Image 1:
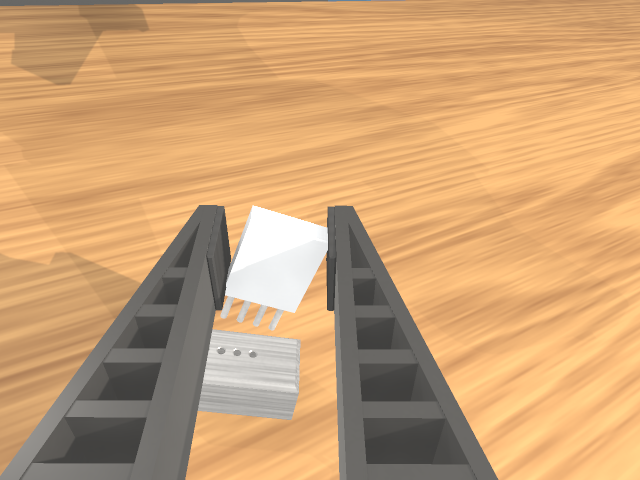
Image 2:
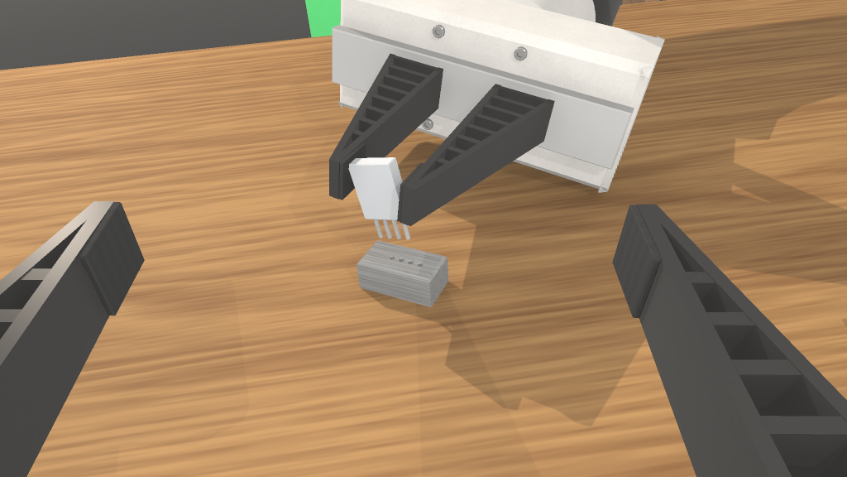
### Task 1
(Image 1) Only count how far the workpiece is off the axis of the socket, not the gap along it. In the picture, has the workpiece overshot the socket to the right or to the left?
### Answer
It has overshot to the right.

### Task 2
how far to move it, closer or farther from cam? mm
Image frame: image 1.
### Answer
closer, 1 mm

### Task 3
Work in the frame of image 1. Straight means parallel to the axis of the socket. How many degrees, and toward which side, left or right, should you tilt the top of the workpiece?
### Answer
11 degrees, left

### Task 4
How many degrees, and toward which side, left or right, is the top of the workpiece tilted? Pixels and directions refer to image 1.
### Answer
11 degrees, right

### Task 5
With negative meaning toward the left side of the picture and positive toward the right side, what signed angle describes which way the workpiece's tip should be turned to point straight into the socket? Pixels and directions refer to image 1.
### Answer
+11°
